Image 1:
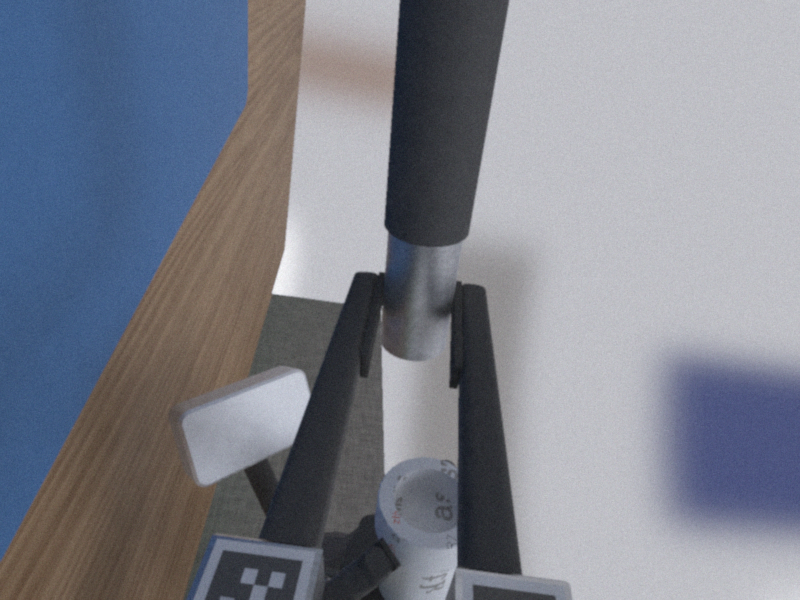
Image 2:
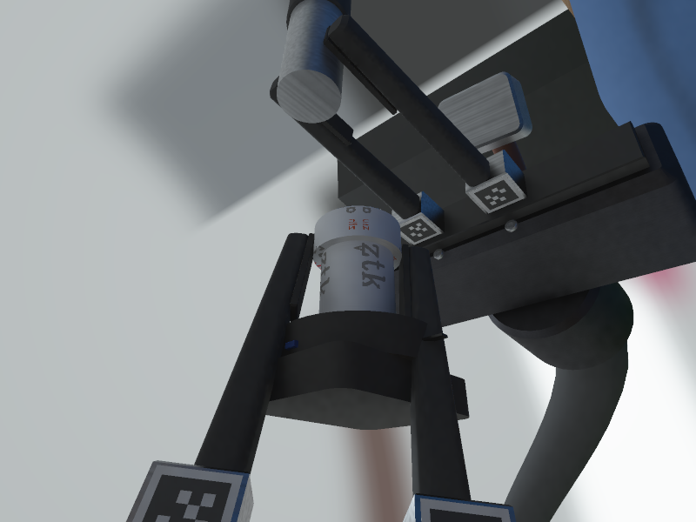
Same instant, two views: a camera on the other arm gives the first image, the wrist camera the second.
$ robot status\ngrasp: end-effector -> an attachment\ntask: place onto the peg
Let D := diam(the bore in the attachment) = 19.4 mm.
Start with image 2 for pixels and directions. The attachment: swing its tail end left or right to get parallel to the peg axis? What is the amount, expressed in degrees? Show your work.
Leading end at x=357, y=230
50 mm back along its center line: x=357, y=387
If it were straight, that would be at x=351, y=387
The difference has a component of 5.7 px right
At about 3.74 px/mm, that's 5.7 / 3.74 = 1.5 mm
Its tail end leans asin(1.5 / 50) = 2° that way, so its leading end points left
So: left, 2 deg
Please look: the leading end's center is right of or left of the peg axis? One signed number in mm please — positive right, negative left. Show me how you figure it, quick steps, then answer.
Leading end at x=357, y=230, peg at x=308, y=98
Gap along the axis ≈ 27.0 mm
Pushed straight on, it lands at x=359, y=167
Its miss has a component of 55.3 px right
Scale that way ≈ 3.06 px/mm
Offset = 55.3 / 3.06 = 18.1 mm
So: +18.1
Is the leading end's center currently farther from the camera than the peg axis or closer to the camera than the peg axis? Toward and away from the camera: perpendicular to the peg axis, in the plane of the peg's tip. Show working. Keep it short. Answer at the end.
Image 2: leading end at x=357, y=230, peg at x=308, y=98
Image 1: leading end at x=430, y=498, peg at x=412, y=339
Let g be the gap along the axis, d the offset away from image 2's camera, and s the offset to the right in image 2
s ≈ 18.0 mm
In image 2 it looks 37.4 mm out along the axis: 0.64 g + 0.76 d - 0.08 s = 37.4
In image 1 it looks 9.6 mm across the axis (right is positive): 0.76 d - 0.65 s = 9.6
Solving: g = 27.4 mm, d = 28.0 mm
So: farther
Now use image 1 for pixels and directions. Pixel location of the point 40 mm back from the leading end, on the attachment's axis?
x=412, y=581
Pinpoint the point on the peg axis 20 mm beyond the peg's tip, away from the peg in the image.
x=406, y=390
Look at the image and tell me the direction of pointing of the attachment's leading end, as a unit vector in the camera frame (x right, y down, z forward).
[0.10, -0.85, -0.52]
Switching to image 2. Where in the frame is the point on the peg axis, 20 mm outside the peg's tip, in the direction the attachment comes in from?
x=302, y=147
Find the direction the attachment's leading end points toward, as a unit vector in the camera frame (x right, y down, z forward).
[0.01, -0.87, 0.49]
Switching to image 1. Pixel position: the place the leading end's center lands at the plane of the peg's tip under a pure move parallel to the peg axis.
x=443, y=427
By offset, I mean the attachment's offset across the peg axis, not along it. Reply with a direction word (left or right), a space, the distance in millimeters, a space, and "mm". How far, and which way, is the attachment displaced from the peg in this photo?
right 11.2 mm
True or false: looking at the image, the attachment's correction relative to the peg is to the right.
False
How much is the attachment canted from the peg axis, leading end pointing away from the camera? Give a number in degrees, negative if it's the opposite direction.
+1
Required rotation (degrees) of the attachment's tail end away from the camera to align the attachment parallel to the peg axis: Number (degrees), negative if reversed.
+1
